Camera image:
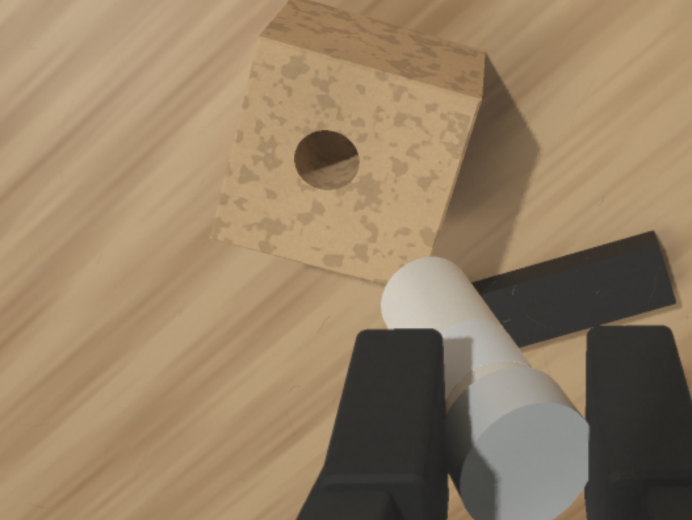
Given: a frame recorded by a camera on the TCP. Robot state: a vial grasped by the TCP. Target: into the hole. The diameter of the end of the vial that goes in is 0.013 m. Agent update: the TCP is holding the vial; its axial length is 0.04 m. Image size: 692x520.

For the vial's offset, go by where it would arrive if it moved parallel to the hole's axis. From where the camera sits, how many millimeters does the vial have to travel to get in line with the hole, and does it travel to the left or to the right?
22.3 mm, to the left

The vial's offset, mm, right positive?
22.3 mm

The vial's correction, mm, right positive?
-22.3 mm

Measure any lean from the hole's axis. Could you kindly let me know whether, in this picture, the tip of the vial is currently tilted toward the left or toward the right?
The tip is tilted toward the left.

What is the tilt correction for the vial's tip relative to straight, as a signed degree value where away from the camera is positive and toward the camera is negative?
-9°

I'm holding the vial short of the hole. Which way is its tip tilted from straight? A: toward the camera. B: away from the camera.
B

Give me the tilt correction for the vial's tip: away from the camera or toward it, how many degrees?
Toward the camera, 9°

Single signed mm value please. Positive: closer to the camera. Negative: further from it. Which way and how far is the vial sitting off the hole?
15.1

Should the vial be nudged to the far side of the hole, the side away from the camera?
Yes

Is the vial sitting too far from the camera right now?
No
